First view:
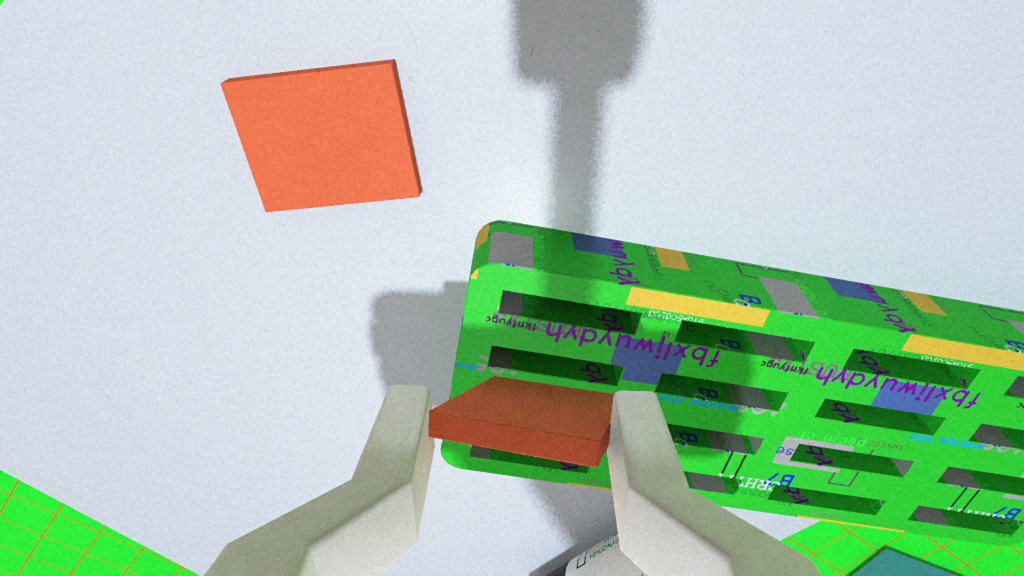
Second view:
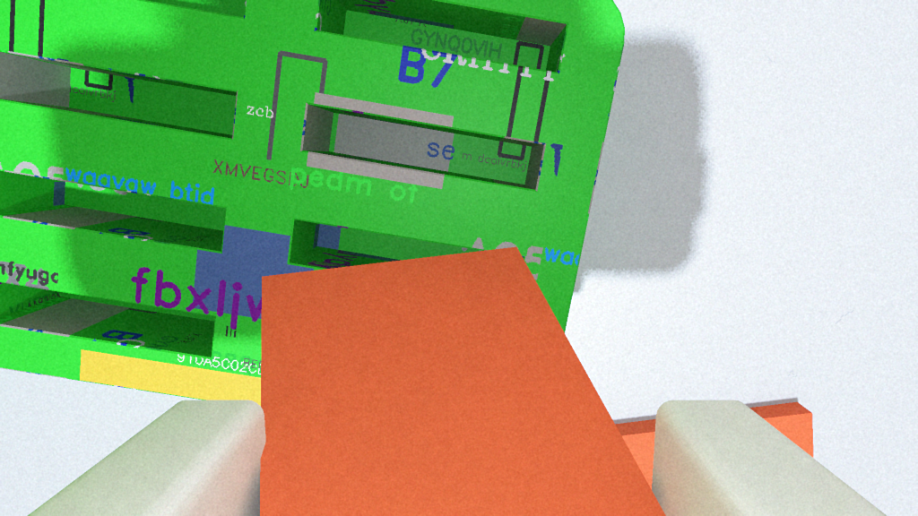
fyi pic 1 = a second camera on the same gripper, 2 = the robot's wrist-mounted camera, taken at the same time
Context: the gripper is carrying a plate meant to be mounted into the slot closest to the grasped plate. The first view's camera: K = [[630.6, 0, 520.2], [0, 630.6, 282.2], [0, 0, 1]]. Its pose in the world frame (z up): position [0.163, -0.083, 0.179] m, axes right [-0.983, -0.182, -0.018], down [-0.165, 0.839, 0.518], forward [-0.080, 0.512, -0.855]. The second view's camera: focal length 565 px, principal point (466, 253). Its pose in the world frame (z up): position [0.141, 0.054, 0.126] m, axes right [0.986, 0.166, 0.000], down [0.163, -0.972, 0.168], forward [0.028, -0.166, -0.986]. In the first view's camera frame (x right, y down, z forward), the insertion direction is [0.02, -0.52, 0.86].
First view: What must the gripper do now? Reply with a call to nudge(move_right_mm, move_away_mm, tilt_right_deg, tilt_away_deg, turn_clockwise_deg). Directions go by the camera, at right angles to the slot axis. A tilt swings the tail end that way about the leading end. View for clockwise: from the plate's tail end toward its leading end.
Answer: nudge(-0.1, -0.1, 13, 30, 10)
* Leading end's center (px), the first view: (557, 395)
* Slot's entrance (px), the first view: (555, 366)
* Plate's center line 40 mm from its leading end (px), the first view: (519, 429)
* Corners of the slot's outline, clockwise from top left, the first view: (491, 346), (624, 367), (617, 386), (487, 366)
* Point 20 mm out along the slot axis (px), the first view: (557, 412)
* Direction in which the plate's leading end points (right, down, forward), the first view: [0.27, -0.02, 0.96]
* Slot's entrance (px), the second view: (405, 260)
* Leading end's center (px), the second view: (396, 274)
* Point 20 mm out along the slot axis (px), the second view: (390, 285)
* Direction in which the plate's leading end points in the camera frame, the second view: [-0.27, -0.61, 0.75]
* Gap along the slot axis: 13 mm
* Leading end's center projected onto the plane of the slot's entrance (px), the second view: (405, 259)
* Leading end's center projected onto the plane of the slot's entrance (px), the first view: (556, 367)

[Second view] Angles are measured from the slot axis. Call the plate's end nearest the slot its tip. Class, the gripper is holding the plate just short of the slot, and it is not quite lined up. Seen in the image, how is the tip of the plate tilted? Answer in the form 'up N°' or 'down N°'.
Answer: up 28°

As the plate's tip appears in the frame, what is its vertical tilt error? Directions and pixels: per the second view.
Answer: Tip tilted up

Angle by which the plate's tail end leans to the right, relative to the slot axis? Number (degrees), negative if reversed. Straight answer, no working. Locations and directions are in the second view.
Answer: 15

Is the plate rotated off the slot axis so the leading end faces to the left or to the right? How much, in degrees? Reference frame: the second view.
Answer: Left, 15°
